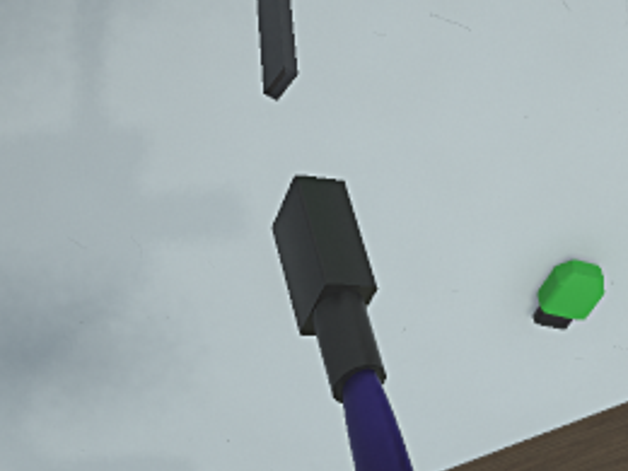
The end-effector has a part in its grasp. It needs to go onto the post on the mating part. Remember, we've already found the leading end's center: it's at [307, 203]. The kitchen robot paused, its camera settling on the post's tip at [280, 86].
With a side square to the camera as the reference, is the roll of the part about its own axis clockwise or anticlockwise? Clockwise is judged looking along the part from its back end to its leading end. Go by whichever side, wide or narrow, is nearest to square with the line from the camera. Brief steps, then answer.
Across its leading end, its midline runs from [281, 200] to [332, 206]
Square to the camera, that would run from [281, 210] to [333, 196]
So it's rolled about 30° clockwise
Final answer: clockwise
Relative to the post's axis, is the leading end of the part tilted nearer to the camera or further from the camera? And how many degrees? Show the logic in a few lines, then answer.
Leading end at [307, 203]
30 mm back along its center line: [364, 403]
If it were straight, that would be at [325, 393]
The difference has a component of 16.5 px further from the camera
At about 5.44 px/mm, that's 16.5 / 5.44 = 3.0 mm
Its back end leans asin(3.0 / 30) = 6° that way, so its leading end points nearer to the camera
Final answer: 6° nearer
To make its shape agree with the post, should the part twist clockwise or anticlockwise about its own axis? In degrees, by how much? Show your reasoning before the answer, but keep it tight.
Across its leading end, its midline runs from [281, 200] to [332, 206]
Matched to the post, that would run from [284, 195] to [328, 211]
So it's rolled about 15° anticlockwise
Final answer: 15° clockwise
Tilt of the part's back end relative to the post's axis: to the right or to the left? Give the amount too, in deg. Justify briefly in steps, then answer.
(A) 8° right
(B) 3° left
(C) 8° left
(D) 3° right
Leading end at [307, 203]
30 mm back along its center line: [364, 403]
If it were straight, that would be at [325, 393]
The difference has a component of 38.1 px to the right
At about 8.96 px/mm, that's 38.1 / 8.96 = 4.3 mm
Its back end leans asin(4.3 / 30) = 8° that way, so its leading end points to the left
Final answer: A
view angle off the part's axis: 49°
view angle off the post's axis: 37°
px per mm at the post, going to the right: 7.4
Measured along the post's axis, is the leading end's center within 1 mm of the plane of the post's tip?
no
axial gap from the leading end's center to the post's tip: 23.4 mm
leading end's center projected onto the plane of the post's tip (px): [295, 83]
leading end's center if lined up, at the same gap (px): [291, 207]
